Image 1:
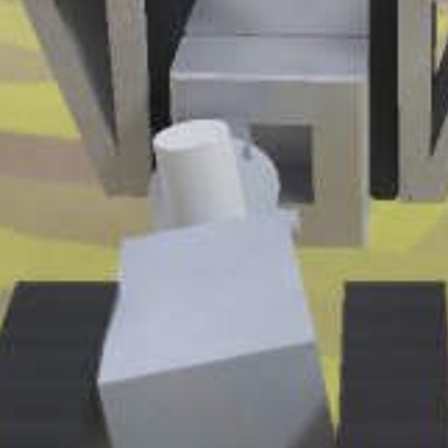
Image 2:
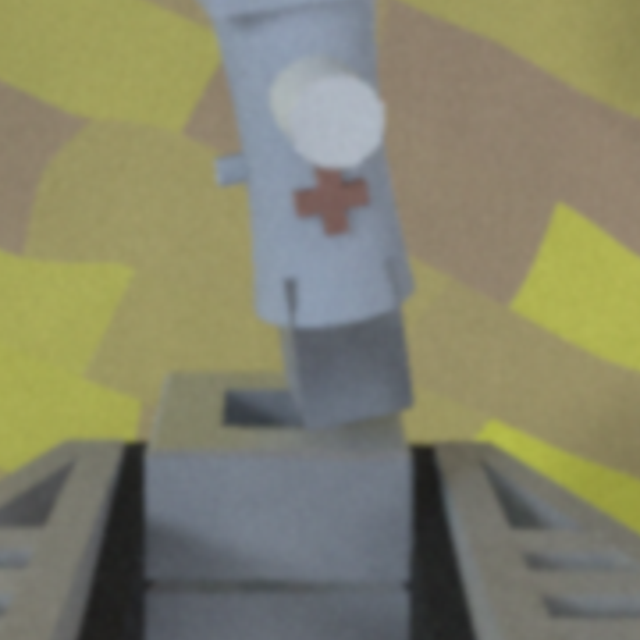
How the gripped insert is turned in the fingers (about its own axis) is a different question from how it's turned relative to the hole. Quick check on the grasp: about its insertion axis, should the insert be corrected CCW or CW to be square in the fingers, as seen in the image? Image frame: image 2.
CW
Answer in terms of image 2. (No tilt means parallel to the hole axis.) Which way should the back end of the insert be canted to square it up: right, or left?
It should be canted right.
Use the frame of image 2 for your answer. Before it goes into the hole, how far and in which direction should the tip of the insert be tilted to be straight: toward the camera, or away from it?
6.2° toward the camera
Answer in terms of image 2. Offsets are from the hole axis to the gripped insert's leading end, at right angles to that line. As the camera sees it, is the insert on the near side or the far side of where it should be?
the near side
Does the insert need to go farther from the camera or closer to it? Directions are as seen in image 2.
Farther from the camera, by 1 mm.
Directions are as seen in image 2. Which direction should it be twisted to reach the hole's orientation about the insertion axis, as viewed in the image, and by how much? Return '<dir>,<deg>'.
clockwise,9.5
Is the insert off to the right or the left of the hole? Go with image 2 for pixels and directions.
It's off to the right.
